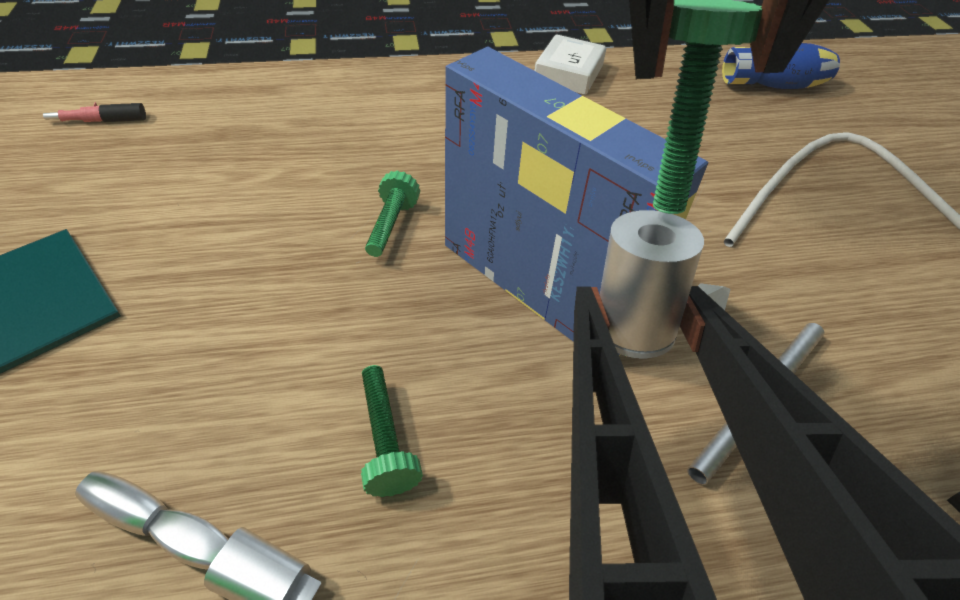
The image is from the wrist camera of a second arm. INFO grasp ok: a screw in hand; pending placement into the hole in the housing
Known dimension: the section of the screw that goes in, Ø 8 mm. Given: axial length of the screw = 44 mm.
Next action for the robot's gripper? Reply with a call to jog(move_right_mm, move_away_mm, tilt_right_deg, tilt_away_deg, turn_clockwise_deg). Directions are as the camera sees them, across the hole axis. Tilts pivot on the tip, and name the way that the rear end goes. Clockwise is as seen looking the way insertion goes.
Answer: jog(-1.3, -7.5, 1, -7, 0)
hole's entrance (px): (656,234)
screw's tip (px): (668,207)
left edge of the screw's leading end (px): (652,204)
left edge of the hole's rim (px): (638,230)
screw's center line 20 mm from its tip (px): (686,124)
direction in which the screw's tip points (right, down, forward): [-0.03, 0.83, 0.55]
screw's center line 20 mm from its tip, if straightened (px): (687,128)
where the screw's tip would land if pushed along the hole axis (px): (666,219)
